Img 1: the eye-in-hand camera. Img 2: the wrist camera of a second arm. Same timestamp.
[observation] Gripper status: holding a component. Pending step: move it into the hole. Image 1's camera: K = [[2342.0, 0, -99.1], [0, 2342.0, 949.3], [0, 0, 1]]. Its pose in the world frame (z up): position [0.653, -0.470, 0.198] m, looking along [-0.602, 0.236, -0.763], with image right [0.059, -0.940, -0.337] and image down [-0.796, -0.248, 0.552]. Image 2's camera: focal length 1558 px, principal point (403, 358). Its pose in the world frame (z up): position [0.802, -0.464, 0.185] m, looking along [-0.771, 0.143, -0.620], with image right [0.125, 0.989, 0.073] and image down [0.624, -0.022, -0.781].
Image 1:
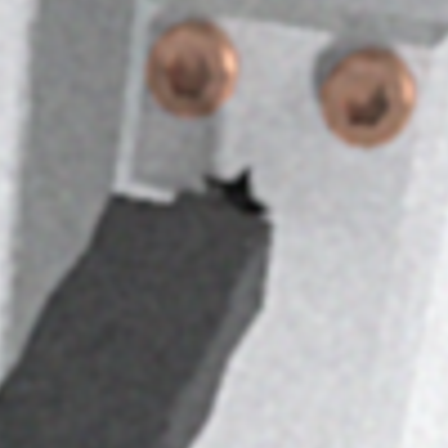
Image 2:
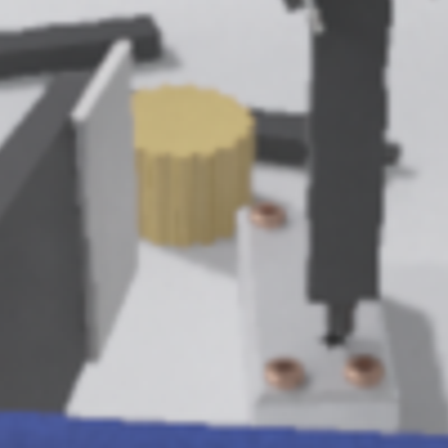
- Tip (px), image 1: (211, 207)
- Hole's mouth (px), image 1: (231, 203)
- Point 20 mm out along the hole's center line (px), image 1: (167, 291)
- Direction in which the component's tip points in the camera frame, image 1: [0.33, -0.66, 0.67]
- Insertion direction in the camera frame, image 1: [0.34, -0.55, 0.76]
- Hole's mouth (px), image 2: (333, 339)
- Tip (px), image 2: (341, 332)
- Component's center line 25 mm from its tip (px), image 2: (344, 199)
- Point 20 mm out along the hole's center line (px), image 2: (338, 243)
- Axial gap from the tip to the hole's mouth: 1.7 mm
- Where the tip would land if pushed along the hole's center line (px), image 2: (340, 339)
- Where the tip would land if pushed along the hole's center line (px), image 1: (216, 200)
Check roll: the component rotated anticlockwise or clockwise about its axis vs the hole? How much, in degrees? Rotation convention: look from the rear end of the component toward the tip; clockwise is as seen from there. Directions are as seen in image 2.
0°
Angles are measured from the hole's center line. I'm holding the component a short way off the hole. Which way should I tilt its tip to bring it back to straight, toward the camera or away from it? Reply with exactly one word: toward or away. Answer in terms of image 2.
away
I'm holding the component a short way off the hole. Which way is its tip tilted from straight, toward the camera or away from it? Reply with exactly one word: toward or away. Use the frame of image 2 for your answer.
toward
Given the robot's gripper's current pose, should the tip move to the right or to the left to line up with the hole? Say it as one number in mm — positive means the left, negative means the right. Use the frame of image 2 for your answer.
+1.3
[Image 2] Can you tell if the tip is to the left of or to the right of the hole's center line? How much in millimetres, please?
1.3 mm right
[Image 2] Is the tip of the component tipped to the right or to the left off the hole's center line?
Right
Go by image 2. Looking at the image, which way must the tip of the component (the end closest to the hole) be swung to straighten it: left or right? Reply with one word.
left
